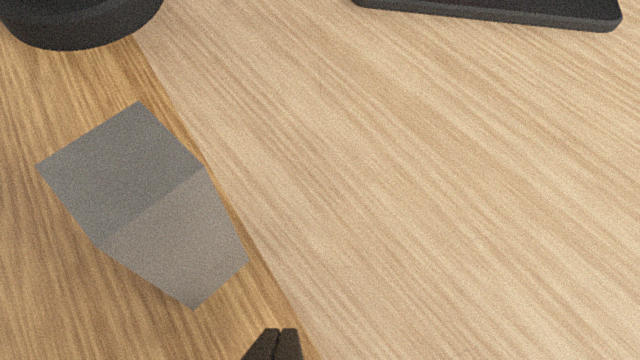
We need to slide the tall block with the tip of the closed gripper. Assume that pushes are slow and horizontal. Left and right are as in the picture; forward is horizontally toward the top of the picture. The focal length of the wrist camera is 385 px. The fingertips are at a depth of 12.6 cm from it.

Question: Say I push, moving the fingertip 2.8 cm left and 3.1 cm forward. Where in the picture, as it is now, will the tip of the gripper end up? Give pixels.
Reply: (207, 250)

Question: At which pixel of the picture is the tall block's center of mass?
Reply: (171, 226)

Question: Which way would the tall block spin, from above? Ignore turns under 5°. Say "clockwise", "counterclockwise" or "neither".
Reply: counterclockwise
